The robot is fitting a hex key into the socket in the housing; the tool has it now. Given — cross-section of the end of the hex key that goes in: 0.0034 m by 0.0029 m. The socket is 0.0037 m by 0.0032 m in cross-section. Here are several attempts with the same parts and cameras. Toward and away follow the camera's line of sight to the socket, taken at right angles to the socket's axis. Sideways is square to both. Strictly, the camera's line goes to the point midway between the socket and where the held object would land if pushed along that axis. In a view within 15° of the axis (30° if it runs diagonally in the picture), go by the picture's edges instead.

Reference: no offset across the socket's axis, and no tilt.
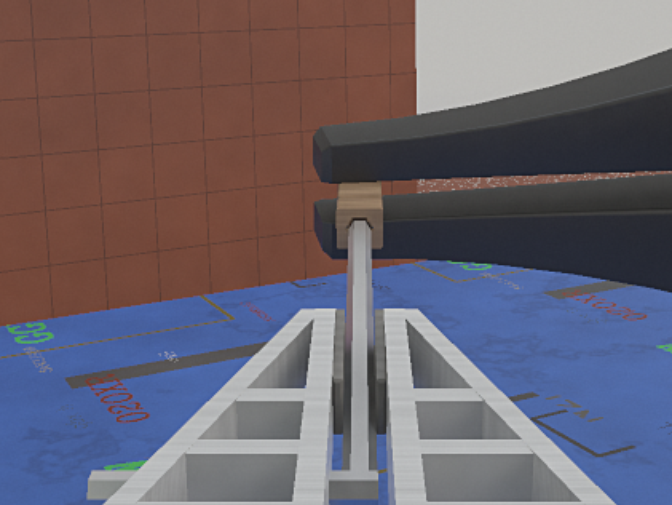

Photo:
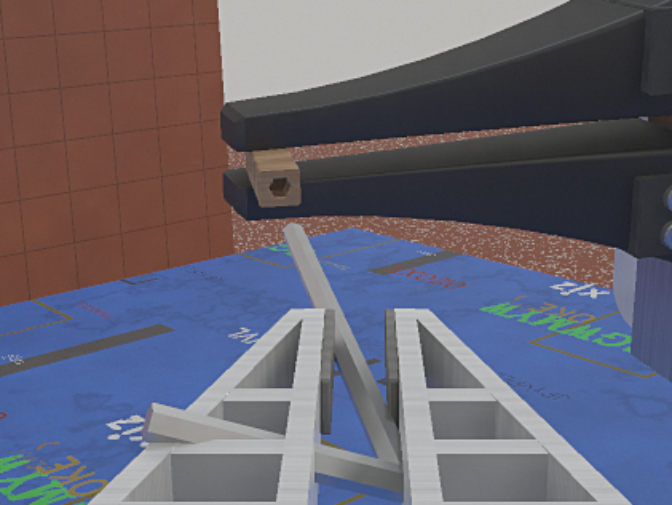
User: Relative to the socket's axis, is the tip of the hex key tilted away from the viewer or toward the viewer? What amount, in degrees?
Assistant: 0°
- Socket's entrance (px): (280, 188)
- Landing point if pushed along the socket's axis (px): (272, 186)
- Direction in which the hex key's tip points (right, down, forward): [-0.20, -0.29, 0.94]

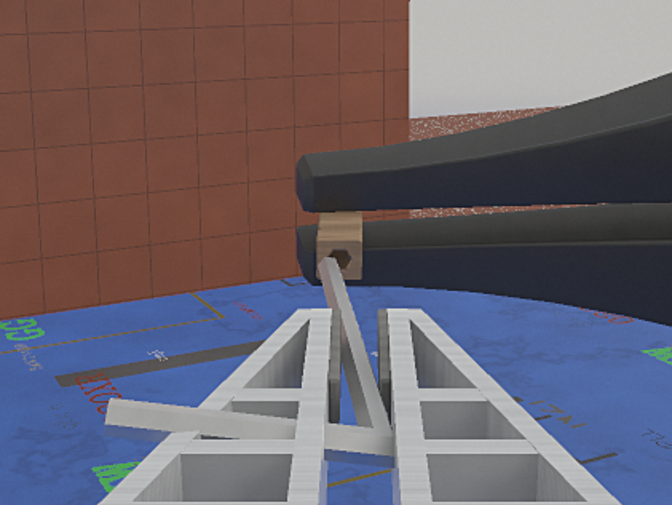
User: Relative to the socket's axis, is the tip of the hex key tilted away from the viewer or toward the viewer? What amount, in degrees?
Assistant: 9° away
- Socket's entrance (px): (339, 260)
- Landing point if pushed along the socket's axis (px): (328, 259)
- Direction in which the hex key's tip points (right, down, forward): [-0.09, -0.16, 0.98]
